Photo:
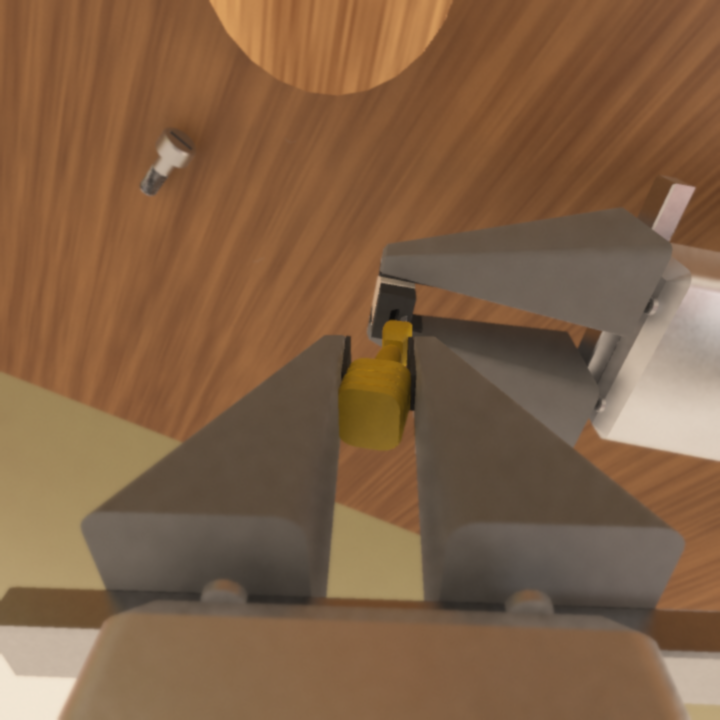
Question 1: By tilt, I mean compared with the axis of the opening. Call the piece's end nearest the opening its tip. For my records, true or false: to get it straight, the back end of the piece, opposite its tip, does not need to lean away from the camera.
False

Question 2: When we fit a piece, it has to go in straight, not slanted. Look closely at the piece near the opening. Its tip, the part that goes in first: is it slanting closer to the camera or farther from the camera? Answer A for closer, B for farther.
B

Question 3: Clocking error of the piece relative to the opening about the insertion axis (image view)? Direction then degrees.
CCW 10 deg

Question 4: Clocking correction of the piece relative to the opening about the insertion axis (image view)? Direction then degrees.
CW 10 deg

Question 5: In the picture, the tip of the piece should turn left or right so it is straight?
left

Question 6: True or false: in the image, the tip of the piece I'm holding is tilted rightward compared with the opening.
True

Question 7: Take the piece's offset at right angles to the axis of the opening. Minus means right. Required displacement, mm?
2.9 mm

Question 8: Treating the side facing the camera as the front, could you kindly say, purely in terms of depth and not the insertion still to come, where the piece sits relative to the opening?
Behind it

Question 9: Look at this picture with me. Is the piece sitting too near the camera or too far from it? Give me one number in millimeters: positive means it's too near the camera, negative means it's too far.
-1.8 mm

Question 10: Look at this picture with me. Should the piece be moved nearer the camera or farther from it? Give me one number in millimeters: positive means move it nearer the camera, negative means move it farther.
+1.8 mm
